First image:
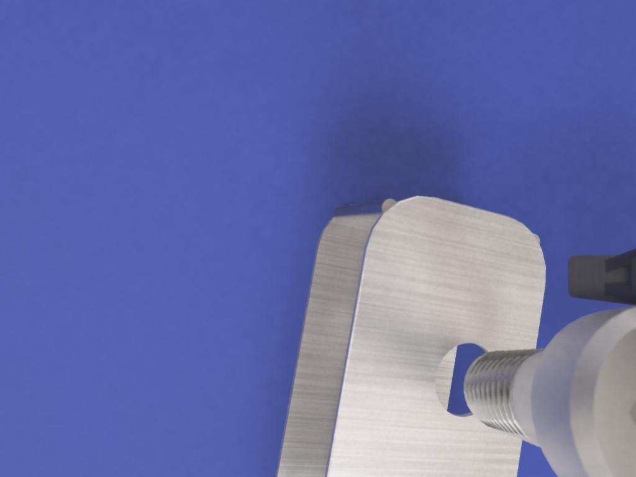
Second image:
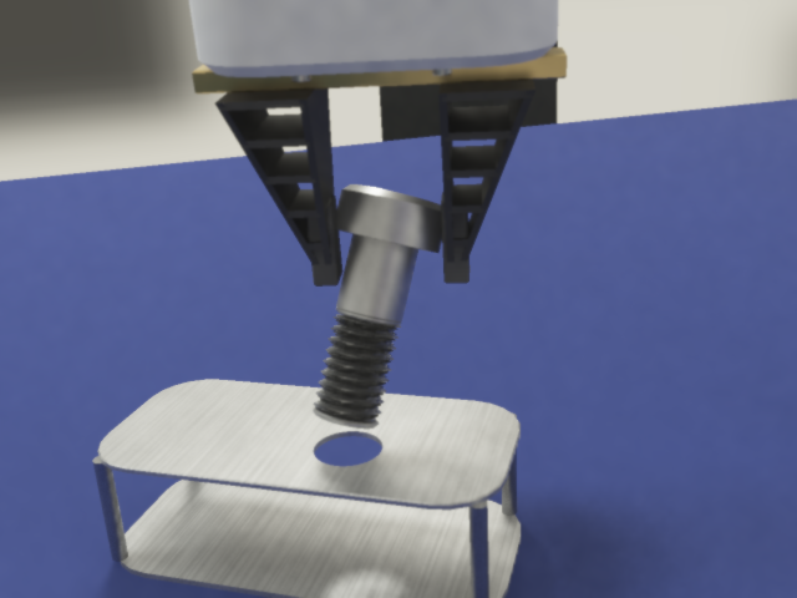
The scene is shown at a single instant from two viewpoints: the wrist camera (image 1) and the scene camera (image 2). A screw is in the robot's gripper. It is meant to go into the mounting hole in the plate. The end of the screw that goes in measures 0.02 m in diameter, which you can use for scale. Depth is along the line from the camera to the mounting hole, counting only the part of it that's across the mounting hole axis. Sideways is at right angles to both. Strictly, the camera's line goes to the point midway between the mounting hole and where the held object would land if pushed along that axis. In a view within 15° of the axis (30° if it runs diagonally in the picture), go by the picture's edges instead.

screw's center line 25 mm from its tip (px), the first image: (545, 397)
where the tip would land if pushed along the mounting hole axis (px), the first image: (473, 378)
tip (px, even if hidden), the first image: (499, 389)
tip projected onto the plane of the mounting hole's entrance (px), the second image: (347, 451)
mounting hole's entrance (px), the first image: (466, 379)
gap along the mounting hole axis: 10.6 mm
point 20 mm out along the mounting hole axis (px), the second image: (343, 386)
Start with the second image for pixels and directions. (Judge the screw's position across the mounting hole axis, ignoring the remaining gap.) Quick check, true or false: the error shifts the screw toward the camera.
True
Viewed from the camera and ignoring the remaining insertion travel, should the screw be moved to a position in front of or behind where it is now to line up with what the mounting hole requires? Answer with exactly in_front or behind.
behind
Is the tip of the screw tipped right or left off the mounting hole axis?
left
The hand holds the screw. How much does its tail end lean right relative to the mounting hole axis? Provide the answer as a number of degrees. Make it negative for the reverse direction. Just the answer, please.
+17
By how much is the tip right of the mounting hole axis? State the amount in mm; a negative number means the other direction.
-0.3
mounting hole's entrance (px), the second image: (348, 448)
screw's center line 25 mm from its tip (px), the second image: (364, 335)
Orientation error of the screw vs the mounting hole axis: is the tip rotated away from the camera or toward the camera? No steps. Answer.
toward
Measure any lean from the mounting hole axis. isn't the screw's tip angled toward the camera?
yes
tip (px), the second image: (344, 419)
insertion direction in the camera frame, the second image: [0.05, 0.94, 0.34]
